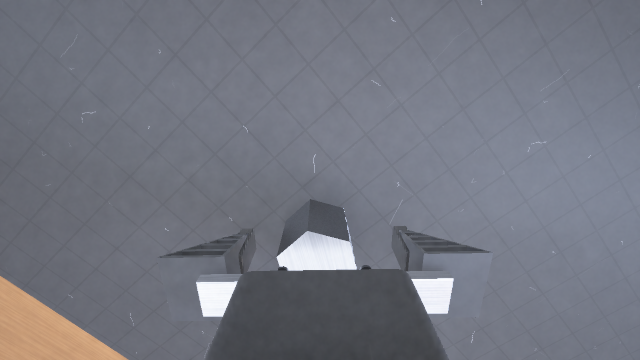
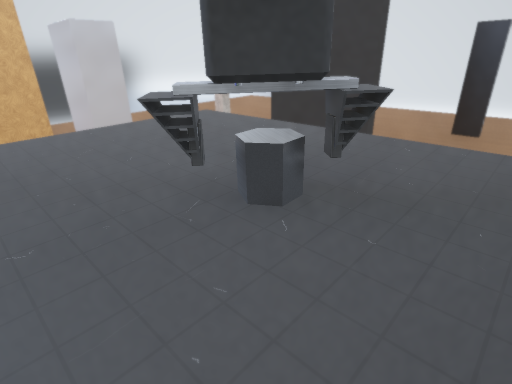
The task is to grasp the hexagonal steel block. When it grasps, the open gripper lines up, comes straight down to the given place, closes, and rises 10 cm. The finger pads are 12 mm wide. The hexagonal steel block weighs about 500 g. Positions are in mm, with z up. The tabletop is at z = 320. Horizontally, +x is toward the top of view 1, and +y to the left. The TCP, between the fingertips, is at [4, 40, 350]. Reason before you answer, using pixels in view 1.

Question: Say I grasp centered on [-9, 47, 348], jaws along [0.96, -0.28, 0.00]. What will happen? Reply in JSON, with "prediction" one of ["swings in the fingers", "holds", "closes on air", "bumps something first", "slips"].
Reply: Open fingertips: [295, 304] and [330, 196]
Their height above the table: 28 mm
Way in: clear.
The fingers overlap it by 15 mm from their tips.
Width at the pads: 41 mm
Once gripped, the pads press on it head-on.
Weight: about 500 g
Center of mass: [318, 246], 3 mm horizontally from the middle of where it's gripped
The pads can hold that.
Answer: {"prediction": "holds"}
